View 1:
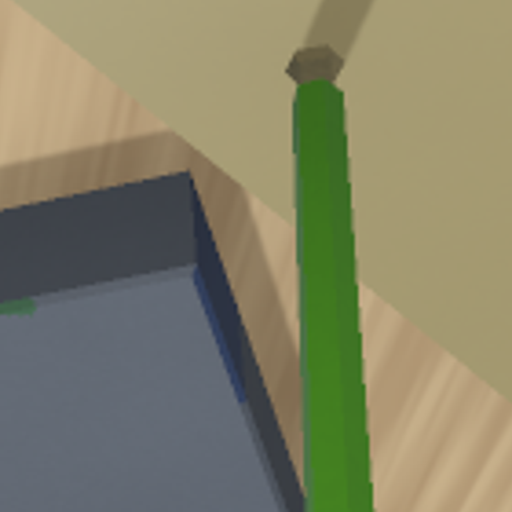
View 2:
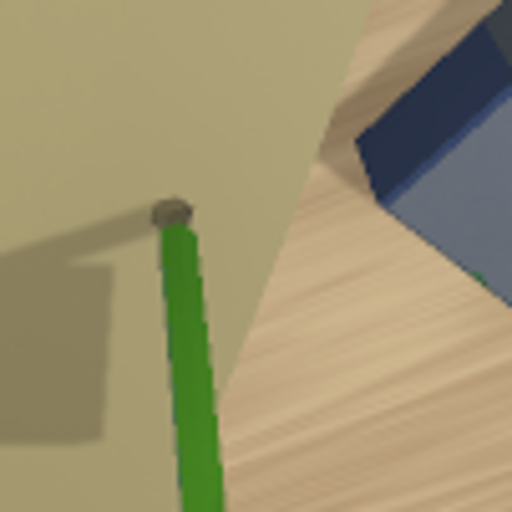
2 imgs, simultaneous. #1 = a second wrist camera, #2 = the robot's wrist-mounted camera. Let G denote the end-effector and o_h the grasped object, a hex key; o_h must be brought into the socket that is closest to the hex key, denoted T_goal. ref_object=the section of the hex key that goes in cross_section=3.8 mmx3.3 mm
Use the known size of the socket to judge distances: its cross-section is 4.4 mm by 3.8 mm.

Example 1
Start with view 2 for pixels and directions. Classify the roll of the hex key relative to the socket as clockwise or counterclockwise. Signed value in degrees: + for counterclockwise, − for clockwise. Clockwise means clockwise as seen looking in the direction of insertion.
10

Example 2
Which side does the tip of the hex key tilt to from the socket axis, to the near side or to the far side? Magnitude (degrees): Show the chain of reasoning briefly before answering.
Tip at (176, 235)
20 mm back along its center line: (194, 411)
If it were straight, that would be at (199, 393)
The difference has a component of 18.3 px to the far side
At about 8.57 px/mm, that's 18.3 / 8.57 = 2.1 mm
Its tail end leans asin(2.1 / 20) = 6° that way, so its tip points to the near side
Answer: 6 deg to the near side

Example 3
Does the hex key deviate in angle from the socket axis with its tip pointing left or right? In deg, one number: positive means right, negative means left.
2

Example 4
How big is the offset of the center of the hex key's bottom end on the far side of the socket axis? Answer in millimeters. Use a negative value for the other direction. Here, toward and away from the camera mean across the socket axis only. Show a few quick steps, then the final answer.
View 2: tip at (176, 235), socket at (171, 214)
View 1: tip at (317, 96), socket at (314, 67)
Let g be the gap along the axis, d the offset away from view 2's camera, and s the offset to the right in view 2
s ≈ 0.2 mm
In view 2 it looks 1.9 mm out along the axis: 0.62 g + 0.79 d = 1.9
In view 1 it looks 2.1 mm out along the axis: 0.66 g - 0.46 d + 0.59 s = 2.1
Solving: g = 3.0 mm, d = 0.0 mm
Answer: 0.0
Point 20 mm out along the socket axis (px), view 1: (348, 273)
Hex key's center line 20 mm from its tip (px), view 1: (327, 294)
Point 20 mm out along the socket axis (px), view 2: (193, 365)
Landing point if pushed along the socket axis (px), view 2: (173, 215)
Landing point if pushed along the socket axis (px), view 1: (312, 68)
